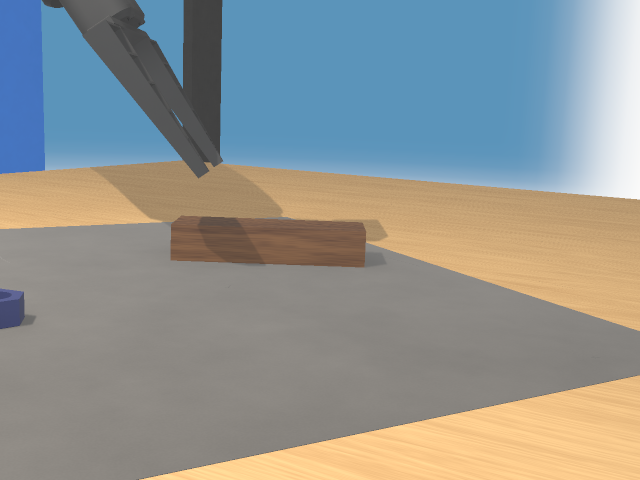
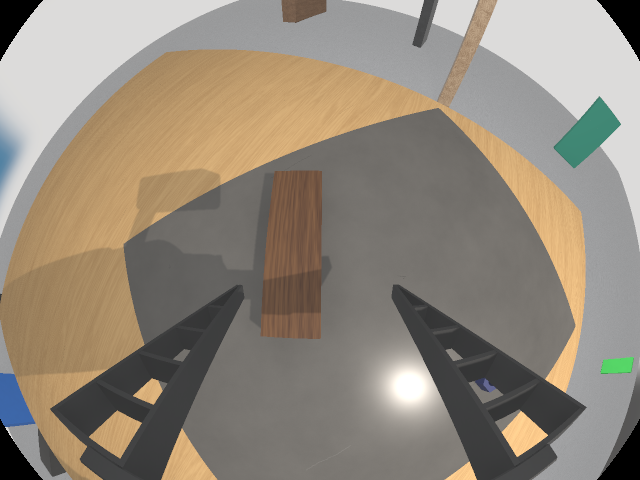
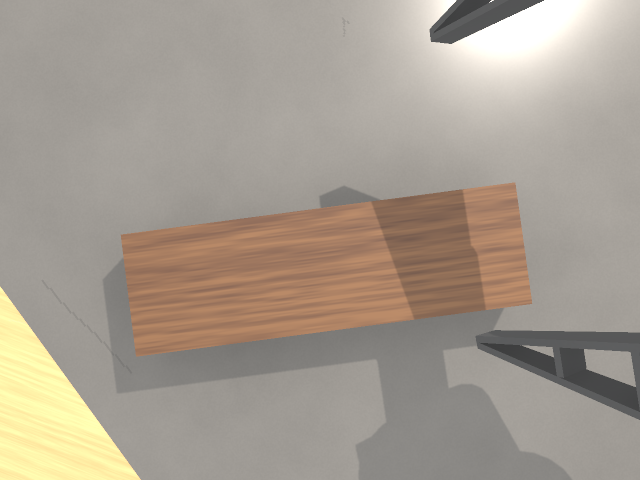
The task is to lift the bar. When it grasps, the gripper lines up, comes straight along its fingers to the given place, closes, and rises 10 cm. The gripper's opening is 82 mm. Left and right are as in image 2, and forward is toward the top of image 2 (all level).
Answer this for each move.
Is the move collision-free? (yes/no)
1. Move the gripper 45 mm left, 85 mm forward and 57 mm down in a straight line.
no
